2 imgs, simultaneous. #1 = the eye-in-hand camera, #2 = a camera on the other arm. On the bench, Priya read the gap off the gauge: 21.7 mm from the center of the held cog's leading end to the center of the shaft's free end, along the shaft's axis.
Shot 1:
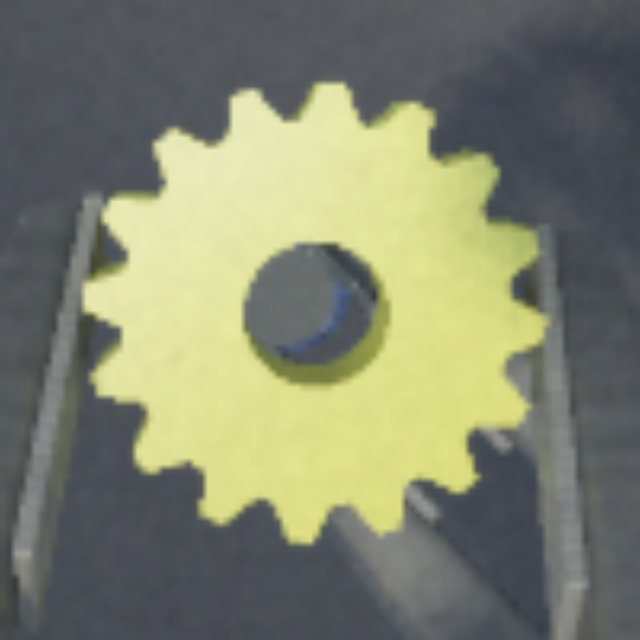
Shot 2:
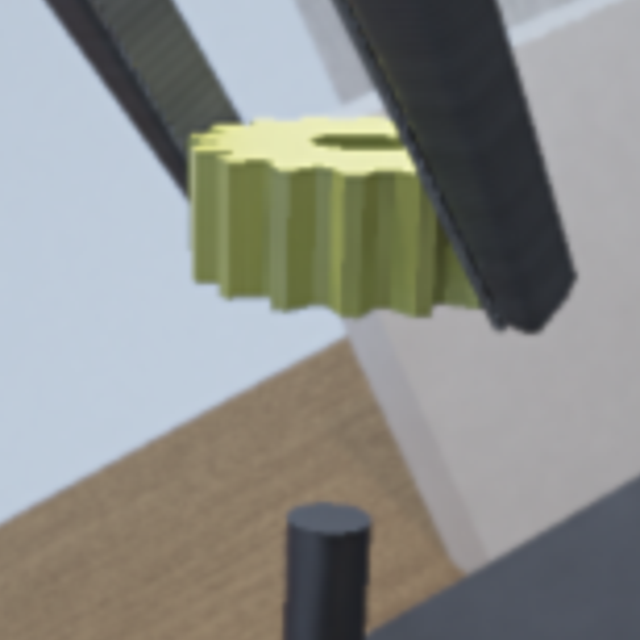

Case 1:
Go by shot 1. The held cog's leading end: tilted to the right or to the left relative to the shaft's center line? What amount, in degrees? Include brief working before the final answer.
Leading end at (309, 298)
10 mm back along its center line: (316, 314)
If it were straight, that would be at (308, 300)
The difference has a component of 7.3 px to the right
At about 17.06 px/mm, that's 7.3 / 17.06 = 0.4 mm
Its rear end leans asin(0.4 / 10) = 2° that way, so its leading end points to the left
Final answer: Left, 2°

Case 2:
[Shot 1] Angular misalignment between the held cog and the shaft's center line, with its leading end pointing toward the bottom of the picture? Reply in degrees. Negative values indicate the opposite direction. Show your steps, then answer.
Leading end at (309, 298)
10 mm back along its center line: (316, 314)
If it were straight, that would be at (308, 300)
The difference has a component of 13.3 px toward the bottom of the picture
At about 16.95 px/mm, that's 13.3 / 16.95 = 0.8 mm
Its rear end leans asin(0.8 / 10) = 5° that way, so its leading end points toward the top of the picture
Final answer: -5

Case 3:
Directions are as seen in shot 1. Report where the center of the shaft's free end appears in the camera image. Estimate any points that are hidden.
(282, 295)

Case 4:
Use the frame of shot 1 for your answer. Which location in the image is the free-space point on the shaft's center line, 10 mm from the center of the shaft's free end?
(280, 296)

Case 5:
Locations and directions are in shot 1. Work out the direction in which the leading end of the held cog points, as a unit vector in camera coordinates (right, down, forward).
[-0.12, 0.11, 0.99]

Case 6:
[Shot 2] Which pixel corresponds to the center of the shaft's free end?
(329, 517)

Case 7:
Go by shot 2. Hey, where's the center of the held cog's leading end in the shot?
(358, 269)

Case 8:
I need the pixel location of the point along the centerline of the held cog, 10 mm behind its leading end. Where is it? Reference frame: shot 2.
(363, 147)

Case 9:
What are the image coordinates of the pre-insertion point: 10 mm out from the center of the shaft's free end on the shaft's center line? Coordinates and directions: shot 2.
(334, 404)

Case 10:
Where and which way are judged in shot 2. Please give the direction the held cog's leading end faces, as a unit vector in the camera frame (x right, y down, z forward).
[-0.05, 0.92, 0.38]

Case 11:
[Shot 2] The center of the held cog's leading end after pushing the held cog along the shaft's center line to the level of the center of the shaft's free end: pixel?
(346, 523)

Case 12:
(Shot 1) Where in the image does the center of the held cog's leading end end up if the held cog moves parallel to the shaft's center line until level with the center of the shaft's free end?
(310, 295)
